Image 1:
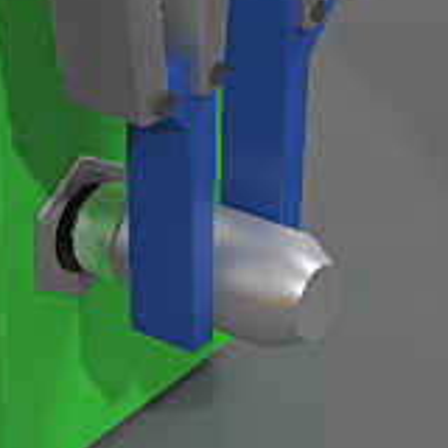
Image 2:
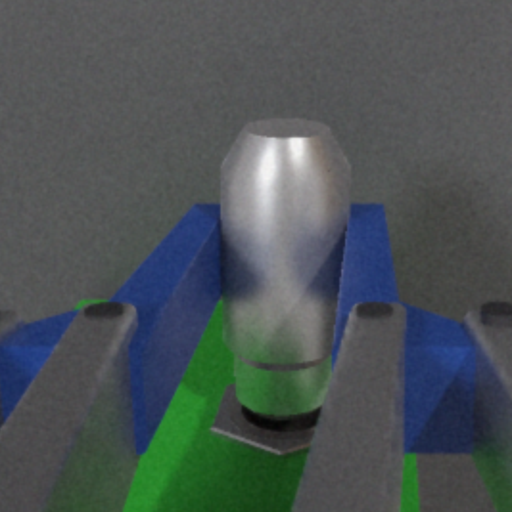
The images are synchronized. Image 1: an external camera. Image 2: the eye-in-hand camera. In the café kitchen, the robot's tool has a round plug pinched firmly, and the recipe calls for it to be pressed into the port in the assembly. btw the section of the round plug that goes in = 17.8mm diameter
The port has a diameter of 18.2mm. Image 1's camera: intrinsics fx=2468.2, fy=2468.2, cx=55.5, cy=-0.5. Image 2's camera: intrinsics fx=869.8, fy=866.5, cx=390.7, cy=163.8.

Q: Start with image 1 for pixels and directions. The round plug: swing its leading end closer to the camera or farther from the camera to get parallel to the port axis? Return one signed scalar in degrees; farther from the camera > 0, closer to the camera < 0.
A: -2
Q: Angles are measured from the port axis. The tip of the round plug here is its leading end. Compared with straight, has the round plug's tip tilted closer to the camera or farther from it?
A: Farther from the camera.
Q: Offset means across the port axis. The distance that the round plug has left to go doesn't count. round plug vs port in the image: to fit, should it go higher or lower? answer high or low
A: low
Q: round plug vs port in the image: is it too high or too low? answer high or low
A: high
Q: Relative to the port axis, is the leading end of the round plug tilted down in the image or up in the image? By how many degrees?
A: 0°
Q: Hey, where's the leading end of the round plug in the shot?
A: (92, 223)
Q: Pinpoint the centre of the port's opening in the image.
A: (83, 227)
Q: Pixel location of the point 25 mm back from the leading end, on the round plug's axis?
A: (195, 259)
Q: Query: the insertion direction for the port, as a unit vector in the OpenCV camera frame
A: [-0.78, -0.23, 0.58]
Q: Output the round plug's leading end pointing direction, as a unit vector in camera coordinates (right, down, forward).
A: [-0.77, -0.22, 0.60]
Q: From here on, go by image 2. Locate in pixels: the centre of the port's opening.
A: (289, 405)
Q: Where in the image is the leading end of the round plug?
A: (284, 401)
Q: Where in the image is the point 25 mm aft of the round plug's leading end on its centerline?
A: (285, 278)
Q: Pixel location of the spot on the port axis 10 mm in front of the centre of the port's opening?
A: (289, 357)
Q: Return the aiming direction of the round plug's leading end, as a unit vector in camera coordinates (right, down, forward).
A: [-0.04, 0.96, 0.28]
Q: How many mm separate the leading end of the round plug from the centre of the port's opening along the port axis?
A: 1 mm
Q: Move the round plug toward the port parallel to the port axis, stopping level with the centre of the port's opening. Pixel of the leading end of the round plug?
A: (284, 408)
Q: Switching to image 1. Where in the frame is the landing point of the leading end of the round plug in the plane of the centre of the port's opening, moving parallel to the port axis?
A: (86, 220)
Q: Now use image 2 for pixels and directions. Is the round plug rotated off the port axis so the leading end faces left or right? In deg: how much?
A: 1° left
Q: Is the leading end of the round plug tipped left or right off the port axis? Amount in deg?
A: 1° left
